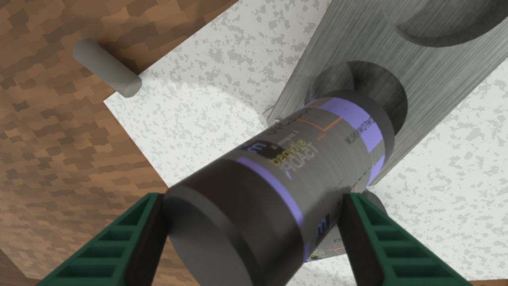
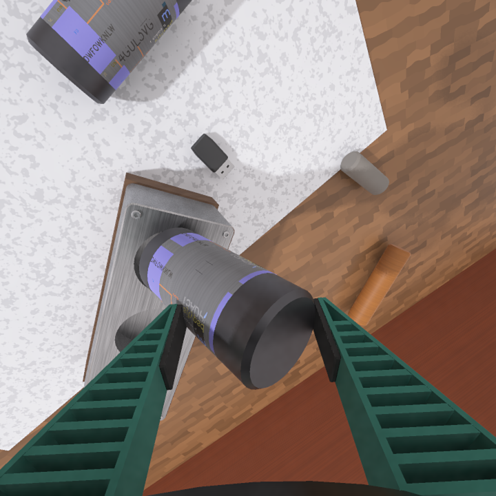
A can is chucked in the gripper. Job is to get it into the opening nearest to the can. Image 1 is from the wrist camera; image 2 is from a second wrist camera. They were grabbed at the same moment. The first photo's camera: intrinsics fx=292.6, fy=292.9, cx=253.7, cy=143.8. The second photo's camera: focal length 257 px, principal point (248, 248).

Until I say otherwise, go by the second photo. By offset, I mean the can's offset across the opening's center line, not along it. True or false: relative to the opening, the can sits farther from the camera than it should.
False
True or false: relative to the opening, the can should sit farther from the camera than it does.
True
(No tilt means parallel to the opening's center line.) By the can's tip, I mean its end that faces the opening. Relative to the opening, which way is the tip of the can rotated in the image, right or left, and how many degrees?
Left, 21 degrees
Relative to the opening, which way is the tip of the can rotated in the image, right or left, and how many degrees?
Left, 21 degrees
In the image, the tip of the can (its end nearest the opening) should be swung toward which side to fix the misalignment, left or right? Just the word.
right
